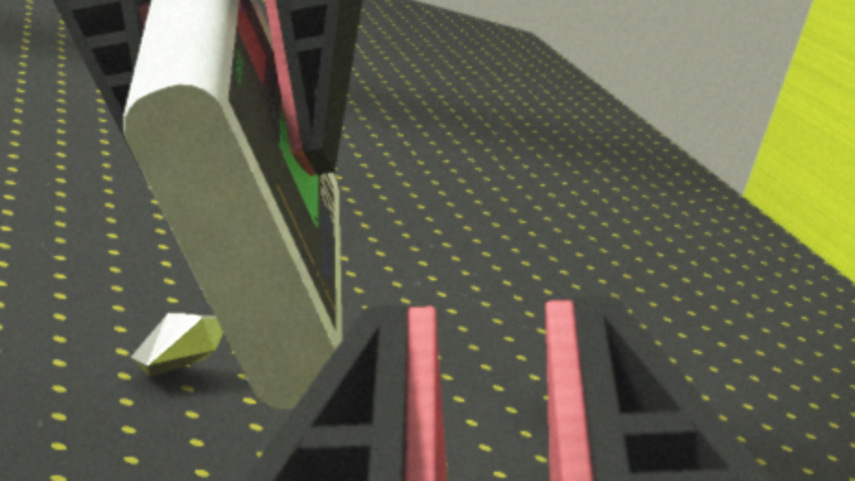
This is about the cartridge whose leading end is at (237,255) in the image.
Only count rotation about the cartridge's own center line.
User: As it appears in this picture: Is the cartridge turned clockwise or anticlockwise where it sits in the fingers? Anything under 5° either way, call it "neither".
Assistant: anticlockwise

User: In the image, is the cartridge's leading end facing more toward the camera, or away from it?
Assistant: toward

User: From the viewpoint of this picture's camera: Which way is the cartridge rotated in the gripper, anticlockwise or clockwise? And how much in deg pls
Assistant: 10° anticlockwise

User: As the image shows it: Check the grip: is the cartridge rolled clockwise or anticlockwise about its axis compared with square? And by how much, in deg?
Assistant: 10° anticlockwise

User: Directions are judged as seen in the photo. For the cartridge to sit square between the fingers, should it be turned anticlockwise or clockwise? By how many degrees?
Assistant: 10° clockwise
